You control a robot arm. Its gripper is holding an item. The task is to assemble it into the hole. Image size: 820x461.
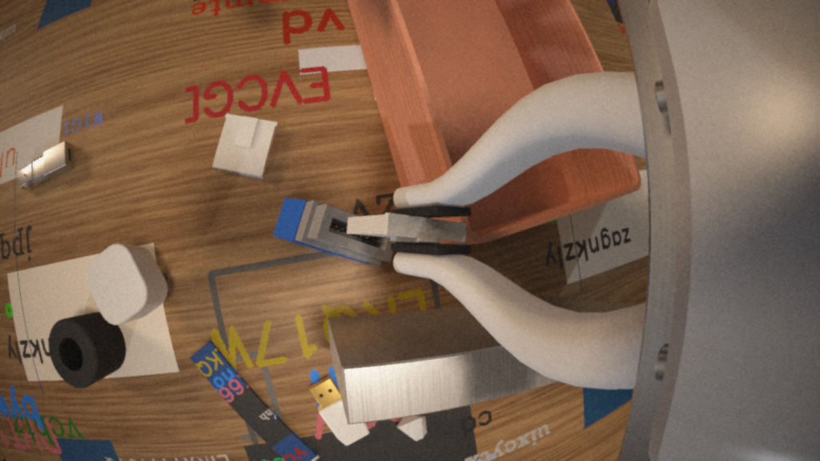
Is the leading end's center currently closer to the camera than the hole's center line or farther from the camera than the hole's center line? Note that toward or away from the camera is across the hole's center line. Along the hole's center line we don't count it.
closer

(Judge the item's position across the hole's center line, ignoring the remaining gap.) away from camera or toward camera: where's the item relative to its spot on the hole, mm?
toward camera, 2.1 mm

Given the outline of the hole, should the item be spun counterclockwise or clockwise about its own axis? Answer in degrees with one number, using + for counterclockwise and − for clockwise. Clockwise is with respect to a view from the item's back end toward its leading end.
-12.6

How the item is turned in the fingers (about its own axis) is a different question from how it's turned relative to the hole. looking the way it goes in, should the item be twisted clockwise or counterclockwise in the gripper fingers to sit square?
counterclockwise

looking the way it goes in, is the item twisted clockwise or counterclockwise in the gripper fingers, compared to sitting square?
clockwise

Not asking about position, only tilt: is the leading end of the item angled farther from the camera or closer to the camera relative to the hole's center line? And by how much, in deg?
closer, 1.2°

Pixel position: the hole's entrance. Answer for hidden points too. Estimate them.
(359, 234)

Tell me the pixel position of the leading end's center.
(381, 229)

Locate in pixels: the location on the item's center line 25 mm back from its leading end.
(421, 228)

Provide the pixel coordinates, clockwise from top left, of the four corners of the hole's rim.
(332, 217), (388, 237), (385, 250), (328, 231)

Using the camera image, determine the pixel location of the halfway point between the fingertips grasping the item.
(407, 230)

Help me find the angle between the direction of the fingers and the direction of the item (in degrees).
0.0°

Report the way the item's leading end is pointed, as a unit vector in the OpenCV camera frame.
[-0.56, 0.00, 0.83]

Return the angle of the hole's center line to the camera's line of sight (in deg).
24.5°

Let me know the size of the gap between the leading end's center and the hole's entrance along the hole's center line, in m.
0.0233 m

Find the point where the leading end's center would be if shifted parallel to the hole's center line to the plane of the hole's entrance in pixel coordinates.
(355, 229)
